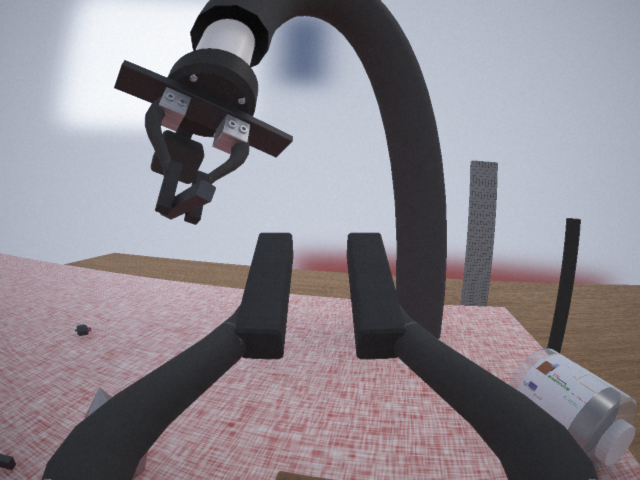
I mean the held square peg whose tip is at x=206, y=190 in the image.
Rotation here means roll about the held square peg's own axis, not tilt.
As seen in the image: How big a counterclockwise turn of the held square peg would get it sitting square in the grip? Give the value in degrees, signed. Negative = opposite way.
5.7
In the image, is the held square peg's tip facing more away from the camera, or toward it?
toward
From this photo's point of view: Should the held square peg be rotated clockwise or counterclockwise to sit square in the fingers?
counterclockwise
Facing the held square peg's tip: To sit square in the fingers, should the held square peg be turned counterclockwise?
yes
